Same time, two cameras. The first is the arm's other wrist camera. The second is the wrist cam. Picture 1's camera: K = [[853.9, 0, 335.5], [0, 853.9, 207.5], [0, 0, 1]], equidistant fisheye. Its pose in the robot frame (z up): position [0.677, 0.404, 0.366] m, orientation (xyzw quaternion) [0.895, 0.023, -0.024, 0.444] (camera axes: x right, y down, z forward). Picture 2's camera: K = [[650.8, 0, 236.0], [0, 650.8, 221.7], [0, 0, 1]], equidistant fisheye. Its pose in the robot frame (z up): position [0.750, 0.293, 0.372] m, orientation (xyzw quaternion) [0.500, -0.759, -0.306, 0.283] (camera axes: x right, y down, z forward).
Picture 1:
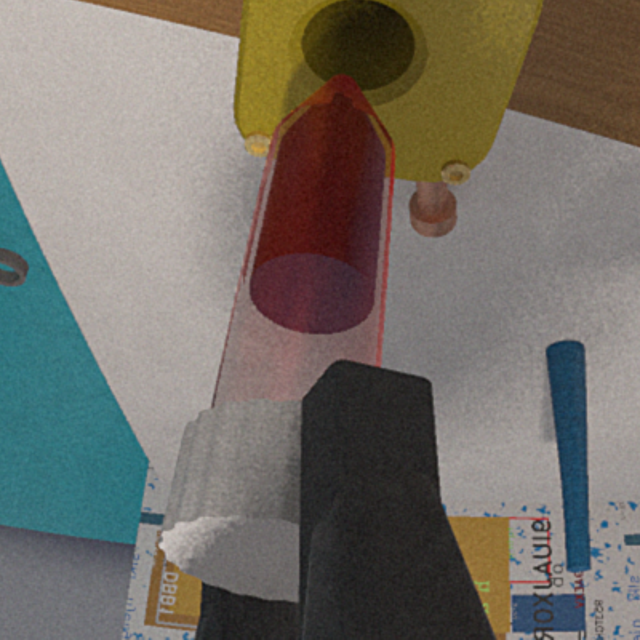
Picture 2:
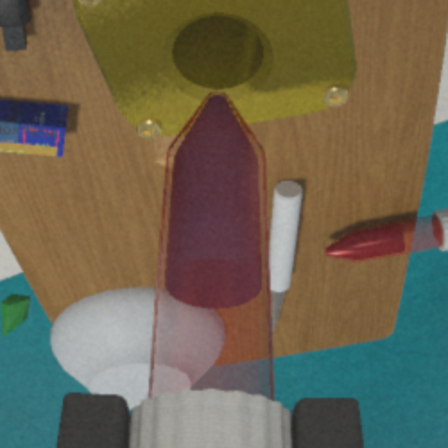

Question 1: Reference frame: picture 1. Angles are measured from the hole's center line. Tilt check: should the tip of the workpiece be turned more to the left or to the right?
left
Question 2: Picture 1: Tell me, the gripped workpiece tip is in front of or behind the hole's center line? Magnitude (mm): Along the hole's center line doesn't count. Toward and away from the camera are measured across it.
0.7 mm in front
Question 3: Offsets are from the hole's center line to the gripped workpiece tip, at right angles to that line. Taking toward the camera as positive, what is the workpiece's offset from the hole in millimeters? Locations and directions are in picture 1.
0.7 mm
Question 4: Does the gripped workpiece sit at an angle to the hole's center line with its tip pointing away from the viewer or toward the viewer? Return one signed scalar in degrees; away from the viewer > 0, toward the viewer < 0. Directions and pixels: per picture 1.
1
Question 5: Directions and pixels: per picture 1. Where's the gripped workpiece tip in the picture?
(342, 85)
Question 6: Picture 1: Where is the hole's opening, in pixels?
(358, 53)
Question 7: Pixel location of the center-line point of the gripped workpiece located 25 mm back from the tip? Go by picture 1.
(325, 198)
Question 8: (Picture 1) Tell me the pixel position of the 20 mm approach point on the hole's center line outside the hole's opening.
(354, 133)
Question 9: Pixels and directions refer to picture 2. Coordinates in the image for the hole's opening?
(217, 59)
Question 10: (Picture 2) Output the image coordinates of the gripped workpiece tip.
(217, 99)
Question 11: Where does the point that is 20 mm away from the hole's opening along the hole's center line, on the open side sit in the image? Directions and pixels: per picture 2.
(216, 125)
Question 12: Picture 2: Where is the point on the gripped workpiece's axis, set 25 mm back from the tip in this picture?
(215, 199)
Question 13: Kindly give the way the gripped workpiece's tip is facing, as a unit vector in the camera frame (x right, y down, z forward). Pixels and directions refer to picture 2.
[0.00, -0.80, 0.60]
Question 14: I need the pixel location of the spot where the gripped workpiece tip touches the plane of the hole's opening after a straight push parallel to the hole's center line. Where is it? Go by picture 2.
(218, 68)
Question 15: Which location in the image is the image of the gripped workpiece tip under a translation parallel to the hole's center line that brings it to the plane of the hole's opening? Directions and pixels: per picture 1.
(344, 49)
